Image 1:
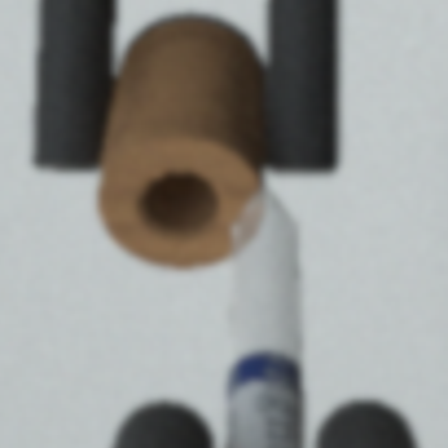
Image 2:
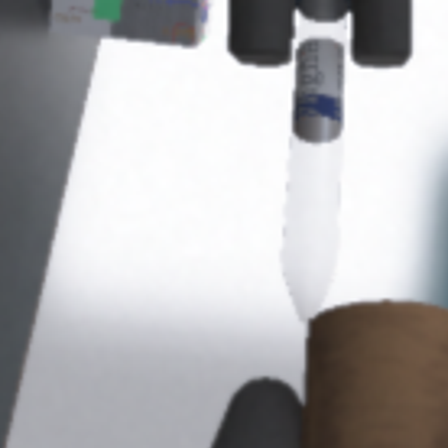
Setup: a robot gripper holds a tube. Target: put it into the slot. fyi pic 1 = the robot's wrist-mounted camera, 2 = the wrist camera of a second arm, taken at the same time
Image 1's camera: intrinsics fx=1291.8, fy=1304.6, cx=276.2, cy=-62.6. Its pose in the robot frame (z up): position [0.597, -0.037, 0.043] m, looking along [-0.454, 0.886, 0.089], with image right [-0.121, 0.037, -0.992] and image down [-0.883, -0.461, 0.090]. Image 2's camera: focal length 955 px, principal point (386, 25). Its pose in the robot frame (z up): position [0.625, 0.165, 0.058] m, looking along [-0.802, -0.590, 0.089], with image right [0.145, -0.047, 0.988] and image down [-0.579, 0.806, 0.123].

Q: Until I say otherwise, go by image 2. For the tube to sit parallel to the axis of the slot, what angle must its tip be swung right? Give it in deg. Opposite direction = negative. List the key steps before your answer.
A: Tip at (306, 320)
50 mm back along its center line: (320, 59)
If it were straight, that would be at (319, 54)
The difference has a component of 0.7 px right
At about 5.34 px/mm, that's 0.7 / 5.34 = 0.1 mm
Its rear end leans asin(0.1 / 50) = 0° that way
Answer: 0

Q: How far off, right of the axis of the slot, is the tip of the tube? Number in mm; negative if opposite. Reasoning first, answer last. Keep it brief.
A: Tip at (306, 320), slot at (386, 326)
Gap along the axis ≈ 0.2 mm
Pushed straight in, it lands at (306, 321)
Its miss has a component of 79.9 px left
Scale that way ≈ 6.37 px/mm
Offset = 79.9 / 6.37 = 12.5 mm
Answer: -12.5

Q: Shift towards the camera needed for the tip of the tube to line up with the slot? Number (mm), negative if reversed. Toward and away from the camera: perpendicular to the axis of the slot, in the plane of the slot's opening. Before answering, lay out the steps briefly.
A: Image 2: tip at (306, 320), slot at (386, 326)
Image 1: tip at (265, 194), slot at (181, 205)
Let g be the gap along the axis, d the offset away from image 2's camera, and s the offset to the right in image 2
s ≈ -12.5 mm
In image 2 it looks 0.9 mm out along the axis: 0.95 g - 0.31 d - 0.01 s = 0.9
In image 1 it looks -2.5 mm out along the axis: 0.63 g + 0.77 d + 0.09 s = -2.5
Solving: g = 0.2 mm, d = -1.9 mm
Answer: -1.9

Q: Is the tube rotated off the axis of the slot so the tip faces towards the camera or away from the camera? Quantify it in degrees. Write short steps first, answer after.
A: Tip at (306, 320)
50 mm back along its center line: (320, 59)
If it were straight, that would be at (319, 54)
The difference has a component of 4.6 px away from the camera
At about 2.98 px/mm, that's 4.6 / 2.98 = 1.5 mm
Its rear end leans asin(1.5 / 50) = 2° that way, so its tip points towards the camera
Answer: Towards, 2 degrees
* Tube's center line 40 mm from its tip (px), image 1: (265, 414)
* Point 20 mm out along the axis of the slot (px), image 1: (172, 301)
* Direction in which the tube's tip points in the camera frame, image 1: [-0.01, -0.48, 0.88]
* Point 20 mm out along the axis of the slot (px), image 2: (386, 209)
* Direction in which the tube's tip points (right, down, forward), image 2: [0.00, 0.79, -0.61]
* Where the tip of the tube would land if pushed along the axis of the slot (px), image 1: (265, 193)
